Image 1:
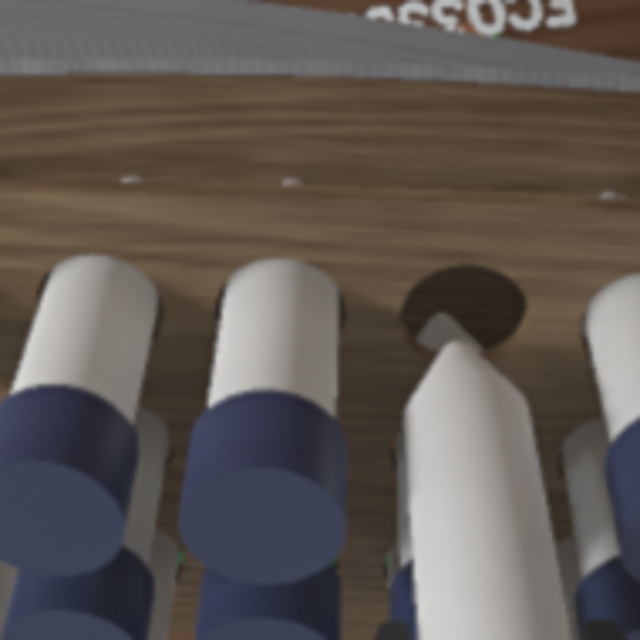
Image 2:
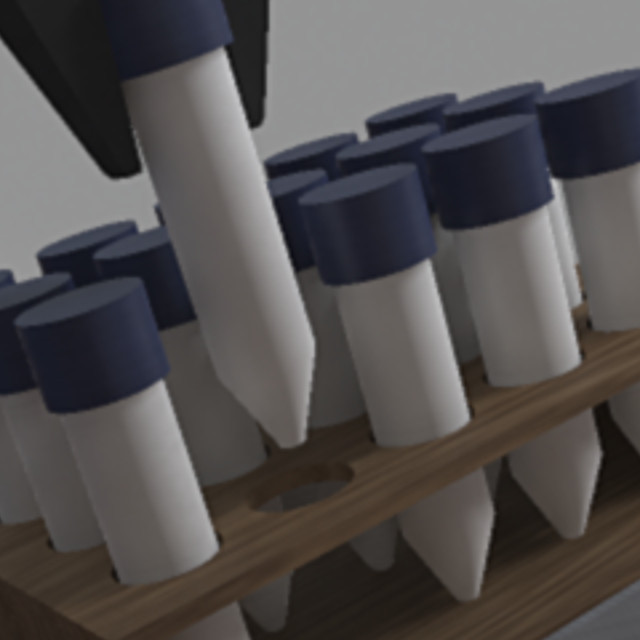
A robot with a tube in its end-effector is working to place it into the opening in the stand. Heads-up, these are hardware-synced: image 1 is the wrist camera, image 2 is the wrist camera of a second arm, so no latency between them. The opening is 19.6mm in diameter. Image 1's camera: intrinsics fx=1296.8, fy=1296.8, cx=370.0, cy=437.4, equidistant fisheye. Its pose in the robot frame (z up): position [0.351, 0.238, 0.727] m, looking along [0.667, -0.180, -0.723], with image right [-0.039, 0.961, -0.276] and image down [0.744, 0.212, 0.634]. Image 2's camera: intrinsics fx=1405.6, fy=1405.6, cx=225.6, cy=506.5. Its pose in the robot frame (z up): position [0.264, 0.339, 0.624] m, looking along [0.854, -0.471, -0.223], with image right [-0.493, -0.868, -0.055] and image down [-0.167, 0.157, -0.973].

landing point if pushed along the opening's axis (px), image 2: [304, 482]
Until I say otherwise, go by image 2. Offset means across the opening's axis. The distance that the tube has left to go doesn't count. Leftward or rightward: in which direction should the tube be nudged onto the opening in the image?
Leftward
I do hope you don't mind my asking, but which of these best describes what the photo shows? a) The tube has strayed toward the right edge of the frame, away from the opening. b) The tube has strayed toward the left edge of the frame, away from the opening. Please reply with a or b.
a
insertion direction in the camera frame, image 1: [0.00, -0.67, 0.74]
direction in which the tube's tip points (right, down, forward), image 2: [0.31, 0.88, 0.37]
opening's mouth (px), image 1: [464, 318]
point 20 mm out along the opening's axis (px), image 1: [472, 405]
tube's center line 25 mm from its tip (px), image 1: [472, 468]
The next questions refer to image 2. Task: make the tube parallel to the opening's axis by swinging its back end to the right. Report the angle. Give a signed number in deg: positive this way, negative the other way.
1
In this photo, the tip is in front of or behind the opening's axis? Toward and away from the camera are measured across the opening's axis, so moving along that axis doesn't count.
behind
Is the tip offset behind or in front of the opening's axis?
behind
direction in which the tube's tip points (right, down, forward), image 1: [-0.03, -0.65, 0.76]
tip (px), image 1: [456, 353]
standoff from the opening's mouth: 7.8 mm
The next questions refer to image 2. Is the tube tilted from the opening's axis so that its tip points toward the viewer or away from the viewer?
away
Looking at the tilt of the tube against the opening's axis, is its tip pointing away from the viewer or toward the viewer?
away
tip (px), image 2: [292, 442]
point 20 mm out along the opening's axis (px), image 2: [267, 380]
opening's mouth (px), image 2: [299, 487]
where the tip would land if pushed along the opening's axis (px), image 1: [454, 321]
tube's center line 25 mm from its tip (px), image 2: [249, 307]
